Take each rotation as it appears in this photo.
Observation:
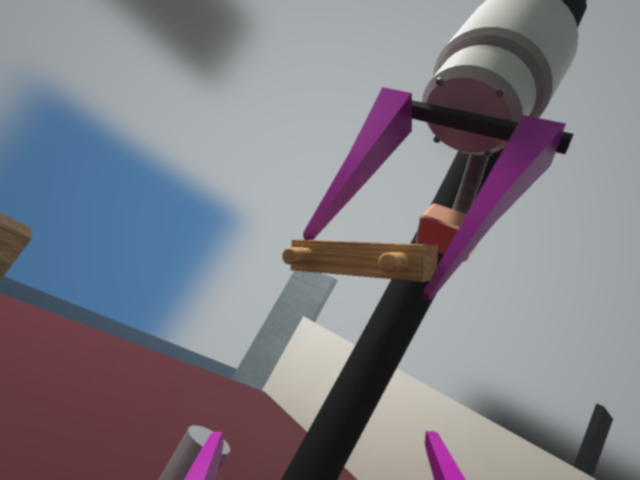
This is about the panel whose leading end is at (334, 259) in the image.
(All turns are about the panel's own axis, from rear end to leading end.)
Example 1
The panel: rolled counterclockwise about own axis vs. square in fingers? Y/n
Yes
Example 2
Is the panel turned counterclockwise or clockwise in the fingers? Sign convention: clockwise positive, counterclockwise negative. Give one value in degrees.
-19.5
